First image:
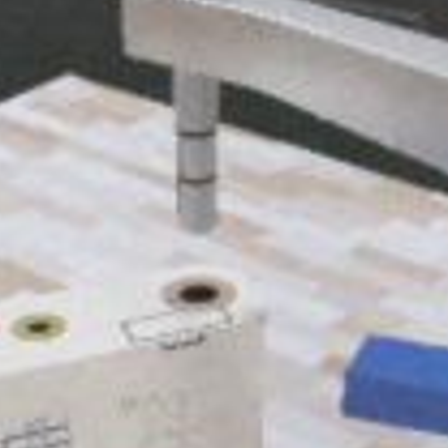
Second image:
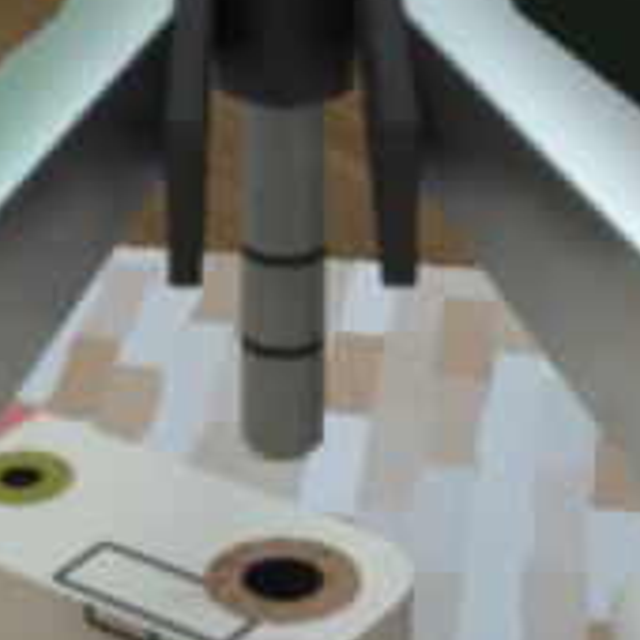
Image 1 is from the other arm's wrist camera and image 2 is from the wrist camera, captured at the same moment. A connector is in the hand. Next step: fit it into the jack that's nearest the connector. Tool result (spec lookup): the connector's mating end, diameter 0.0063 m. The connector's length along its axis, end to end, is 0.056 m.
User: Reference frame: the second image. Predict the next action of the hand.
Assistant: It's lined up and straight, so push it straight in.
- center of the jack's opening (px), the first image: (198,294)
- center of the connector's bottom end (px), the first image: (198,228)
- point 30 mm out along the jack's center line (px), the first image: (196,119)
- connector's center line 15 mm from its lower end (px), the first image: (196,139)
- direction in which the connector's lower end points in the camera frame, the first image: [0.06, 0.81, 0.59]
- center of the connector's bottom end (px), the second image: (282,446)
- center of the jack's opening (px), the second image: (282,579)
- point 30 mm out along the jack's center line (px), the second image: (284,229)
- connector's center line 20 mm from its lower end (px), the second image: (284,206)
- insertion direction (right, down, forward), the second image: [0.00, 0.95, 0.32]
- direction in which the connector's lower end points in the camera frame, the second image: [0.00, 0.95, 0.32]
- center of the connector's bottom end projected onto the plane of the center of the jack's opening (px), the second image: (282,580)
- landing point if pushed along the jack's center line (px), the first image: (199,294)
